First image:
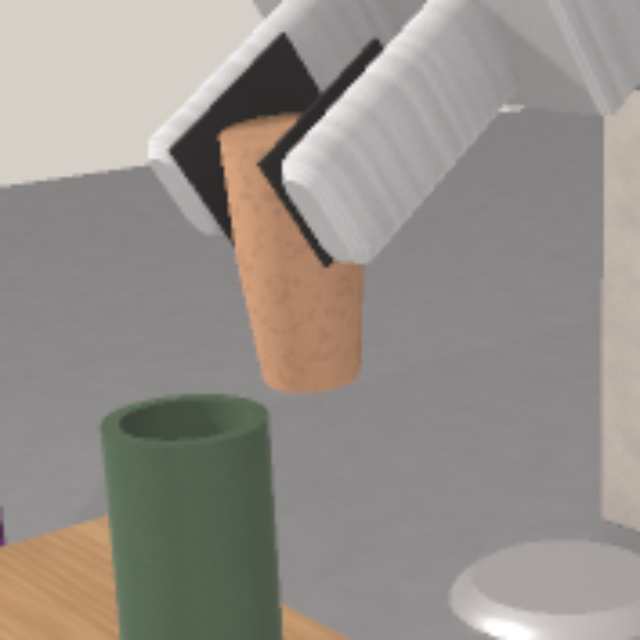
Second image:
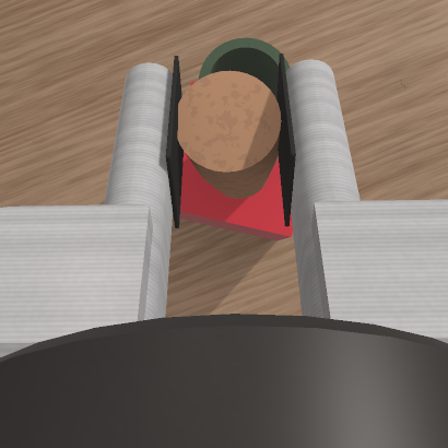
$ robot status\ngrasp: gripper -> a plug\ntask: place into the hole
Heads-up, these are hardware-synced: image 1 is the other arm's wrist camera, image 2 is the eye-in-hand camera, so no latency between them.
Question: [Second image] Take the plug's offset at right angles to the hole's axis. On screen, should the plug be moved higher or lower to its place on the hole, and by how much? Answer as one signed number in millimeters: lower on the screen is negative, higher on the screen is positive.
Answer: +18.9 mm
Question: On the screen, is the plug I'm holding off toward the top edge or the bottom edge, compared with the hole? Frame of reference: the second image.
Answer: bottom
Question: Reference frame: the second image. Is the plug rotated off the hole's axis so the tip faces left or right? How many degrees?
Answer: right, 3.9°
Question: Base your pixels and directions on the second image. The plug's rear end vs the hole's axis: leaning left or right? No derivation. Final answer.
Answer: left
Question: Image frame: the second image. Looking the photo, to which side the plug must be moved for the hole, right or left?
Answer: Right
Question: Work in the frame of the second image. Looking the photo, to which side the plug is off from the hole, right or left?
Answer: Left
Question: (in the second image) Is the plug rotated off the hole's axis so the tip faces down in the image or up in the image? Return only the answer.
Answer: down
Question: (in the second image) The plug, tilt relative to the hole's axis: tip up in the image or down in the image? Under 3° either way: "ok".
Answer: down
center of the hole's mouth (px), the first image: (184, 419)
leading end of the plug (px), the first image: (311, 373)
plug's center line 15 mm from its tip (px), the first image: (301, 262)
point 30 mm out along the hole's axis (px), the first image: (165, 173)
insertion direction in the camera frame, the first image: [0.03, 0.95, 0.30]
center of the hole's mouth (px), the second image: (245, 82)
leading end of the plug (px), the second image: (239, 168)
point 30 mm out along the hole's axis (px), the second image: (249, 32)
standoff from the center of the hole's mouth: 1.8 mm
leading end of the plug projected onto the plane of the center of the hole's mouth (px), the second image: (239, 170)
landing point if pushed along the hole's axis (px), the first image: (312, 386)
